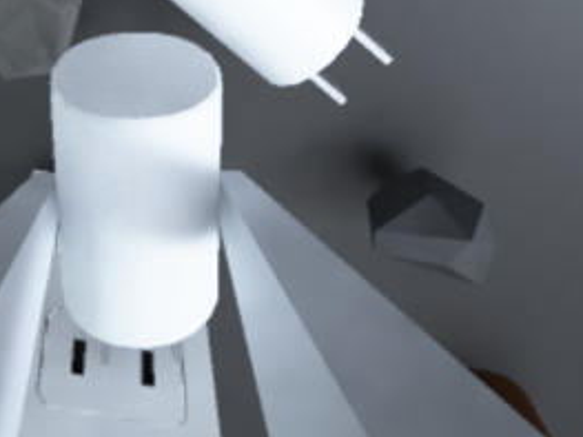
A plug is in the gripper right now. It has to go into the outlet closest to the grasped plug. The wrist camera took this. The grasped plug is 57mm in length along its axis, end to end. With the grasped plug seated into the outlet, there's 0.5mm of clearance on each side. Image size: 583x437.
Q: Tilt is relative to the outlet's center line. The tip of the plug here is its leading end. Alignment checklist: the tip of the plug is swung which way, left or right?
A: right
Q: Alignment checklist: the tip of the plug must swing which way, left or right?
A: left
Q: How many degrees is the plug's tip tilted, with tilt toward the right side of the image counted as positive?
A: 12°
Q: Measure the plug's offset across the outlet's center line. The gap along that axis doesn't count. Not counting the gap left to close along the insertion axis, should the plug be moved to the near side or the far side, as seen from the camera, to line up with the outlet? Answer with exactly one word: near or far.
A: near
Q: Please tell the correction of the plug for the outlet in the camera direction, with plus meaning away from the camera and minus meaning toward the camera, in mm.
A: -2.0 mm
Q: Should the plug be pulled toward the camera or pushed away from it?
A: pulled
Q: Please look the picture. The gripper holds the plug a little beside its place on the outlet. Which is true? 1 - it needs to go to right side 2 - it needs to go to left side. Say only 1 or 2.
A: 2
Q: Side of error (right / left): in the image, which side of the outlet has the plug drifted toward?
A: Right
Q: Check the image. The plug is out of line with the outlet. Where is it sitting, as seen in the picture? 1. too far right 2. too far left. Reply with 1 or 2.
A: 1
